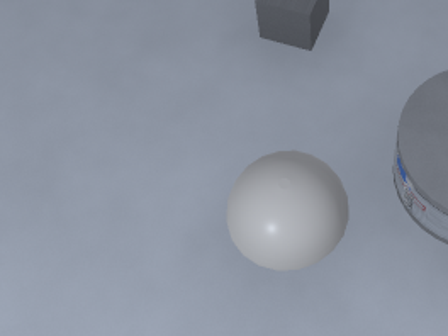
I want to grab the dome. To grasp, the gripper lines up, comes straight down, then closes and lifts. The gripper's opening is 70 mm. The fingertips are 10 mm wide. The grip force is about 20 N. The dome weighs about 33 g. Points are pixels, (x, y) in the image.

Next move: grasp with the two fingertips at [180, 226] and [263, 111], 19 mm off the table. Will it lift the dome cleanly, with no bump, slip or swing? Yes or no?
No
